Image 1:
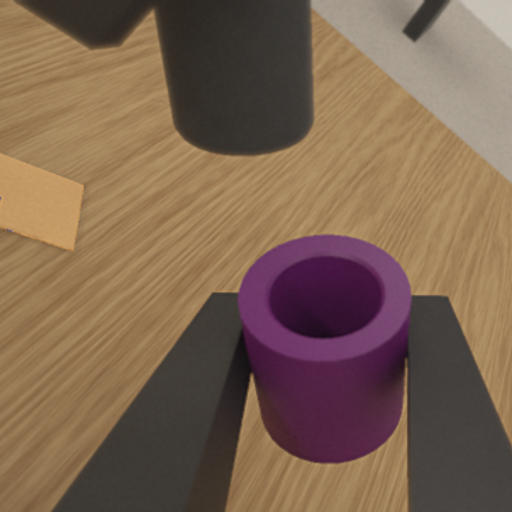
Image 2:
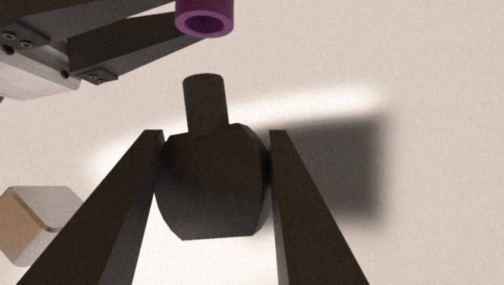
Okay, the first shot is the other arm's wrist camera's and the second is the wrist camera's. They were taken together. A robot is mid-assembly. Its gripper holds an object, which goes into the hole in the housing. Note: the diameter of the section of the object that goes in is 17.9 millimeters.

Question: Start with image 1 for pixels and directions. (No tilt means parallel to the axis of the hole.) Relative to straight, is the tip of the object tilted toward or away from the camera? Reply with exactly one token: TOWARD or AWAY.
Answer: TOWARD
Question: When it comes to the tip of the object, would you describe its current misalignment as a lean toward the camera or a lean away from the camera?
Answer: Toward
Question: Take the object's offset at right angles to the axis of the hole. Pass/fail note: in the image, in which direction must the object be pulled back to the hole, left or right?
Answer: Right
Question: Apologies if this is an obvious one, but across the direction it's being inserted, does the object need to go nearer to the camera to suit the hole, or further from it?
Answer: nearer
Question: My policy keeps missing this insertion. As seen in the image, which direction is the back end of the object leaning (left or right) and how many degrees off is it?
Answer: Right, 2 degrees
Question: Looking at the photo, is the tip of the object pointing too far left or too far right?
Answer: It's pointing too far left.
